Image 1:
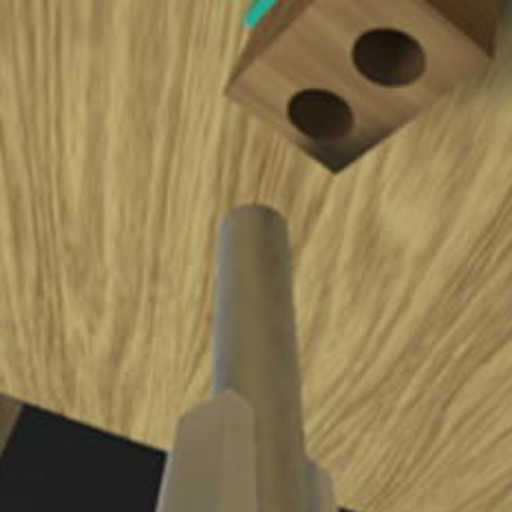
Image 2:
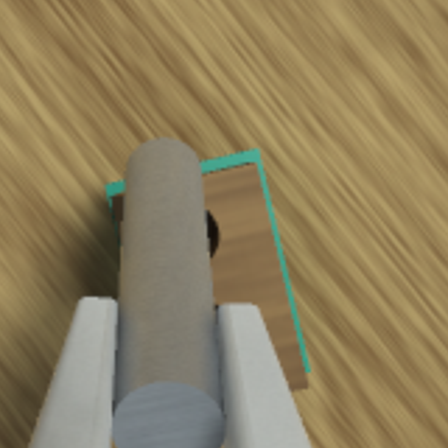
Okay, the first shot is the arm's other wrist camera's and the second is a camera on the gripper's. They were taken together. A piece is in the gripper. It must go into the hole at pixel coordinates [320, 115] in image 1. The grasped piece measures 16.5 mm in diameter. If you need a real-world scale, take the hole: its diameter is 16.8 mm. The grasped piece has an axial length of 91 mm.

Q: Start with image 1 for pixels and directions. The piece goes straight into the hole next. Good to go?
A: Not yet. Tilt the piece's rear end 11.8 deg to the left and 20.1 deg away from the viewer, pivoting on its tip. Move the piece 0.0057 m to the right and 0.0155 m toward the viewer. Then slide it straight in.
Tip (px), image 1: x=253, y=233
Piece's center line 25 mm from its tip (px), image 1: x=254, y=301
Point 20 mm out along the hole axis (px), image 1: x=300, y=173
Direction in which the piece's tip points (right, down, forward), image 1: [-0.01, -0.64, 0.77]
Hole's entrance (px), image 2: x=184, y=236
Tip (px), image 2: x=163, y=172
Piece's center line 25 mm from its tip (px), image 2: x=164, y=224
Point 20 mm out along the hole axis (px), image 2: x=184, y=242
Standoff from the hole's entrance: 0.0285 m
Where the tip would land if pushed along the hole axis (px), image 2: x=166, y=171
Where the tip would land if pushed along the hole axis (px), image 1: x=283, y=149
